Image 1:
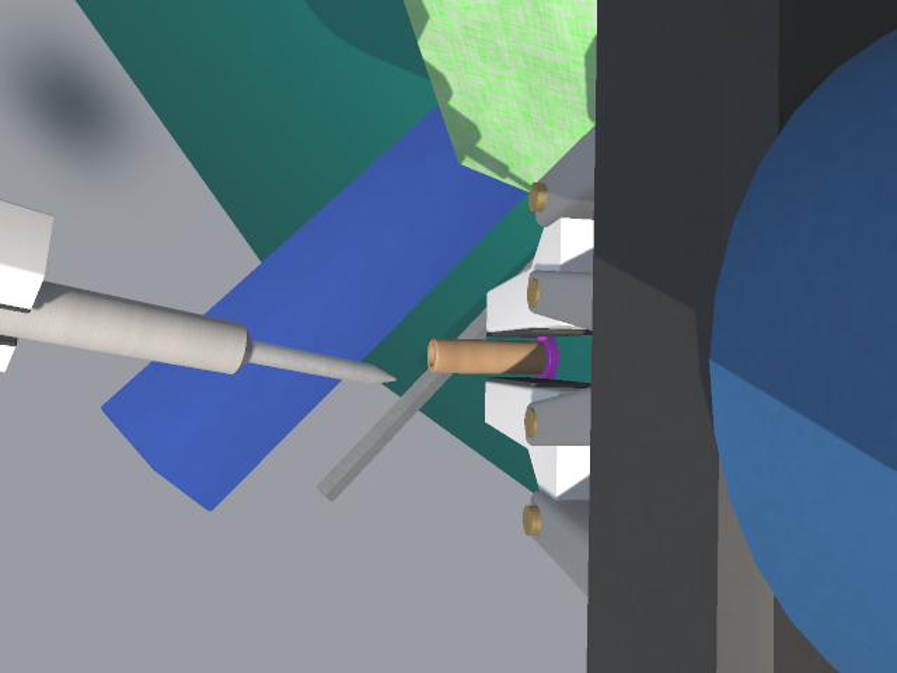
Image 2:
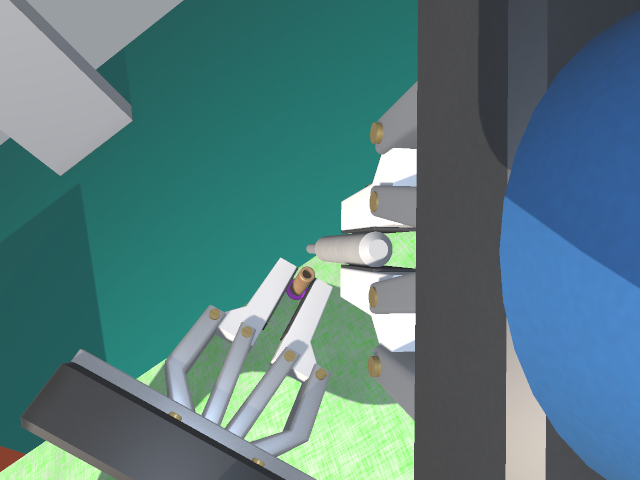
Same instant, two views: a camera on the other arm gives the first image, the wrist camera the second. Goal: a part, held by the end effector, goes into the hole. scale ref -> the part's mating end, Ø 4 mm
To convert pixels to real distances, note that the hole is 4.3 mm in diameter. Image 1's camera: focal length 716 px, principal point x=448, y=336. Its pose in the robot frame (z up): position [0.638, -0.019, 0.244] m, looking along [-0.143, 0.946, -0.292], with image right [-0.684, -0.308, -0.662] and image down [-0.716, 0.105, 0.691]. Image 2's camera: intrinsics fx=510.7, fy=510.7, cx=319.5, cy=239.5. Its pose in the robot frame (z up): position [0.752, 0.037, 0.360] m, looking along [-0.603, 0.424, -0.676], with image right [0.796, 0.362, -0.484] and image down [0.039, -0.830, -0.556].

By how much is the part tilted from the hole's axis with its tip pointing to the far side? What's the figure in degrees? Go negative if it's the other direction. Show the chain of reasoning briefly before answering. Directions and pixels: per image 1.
If it were straight, the part would be seen about 76° from end-on
It's seen about 58° from end-on
Its rear end leans 76 - 58 = 18° to the near side, so its tip points to the far side
Answer: 18
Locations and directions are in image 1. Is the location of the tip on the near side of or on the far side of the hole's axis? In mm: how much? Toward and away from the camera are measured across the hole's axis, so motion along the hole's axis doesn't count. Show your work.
Image 1: tip at x=395, y=379, hole at x=431, y=355
Image 2: tip at x=308, y=248, hole at x=307, y=273
Let g be the gap along the axis, d the offset away from image 1's camera, and s the offset downward in image 1
s ≈ 4.9 mm
In image 1 it looks 7.2 mm out along the axis: 0.96 g + 0.28 d - 0.01 s = 7.2
In image 2 it looks 8.9 mm out along the axis: 0.37 g + 0.92 d - 0.11 s = 8.9
Solving: g = 5.2 mm, d = 8.2 mm
Answer: far side, 8.2 mm
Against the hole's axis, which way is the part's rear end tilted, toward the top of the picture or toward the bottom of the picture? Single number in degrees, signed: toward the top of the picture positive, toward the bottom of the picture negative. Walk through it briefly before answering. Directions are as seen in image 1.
Tip at x=395, y=379
50 mm back along its center line: x=139, y=329
If it were straight, that would be at x=128, y=376
The difference has a component of 45.6 px toward the top of the picture
At about 5.8 px/mm, that's 45.6 / 5.8 = 7.9 mm
Its rear end leans asin(7.9 / 50) = 9° that way, so its tip points toward the bottom of the picture
Answer: 9
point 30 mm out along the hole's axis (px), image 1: x=273, y=352
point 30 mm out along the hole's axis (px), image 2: x=324, y=249
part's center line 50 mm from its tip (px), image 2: x=339, y=249
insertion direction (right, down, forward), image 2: [-0.23, 0.36, 0.90]
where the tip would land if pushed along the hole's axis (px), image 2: x=305, y=252
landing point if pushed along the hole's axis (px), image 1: x=419, y=379
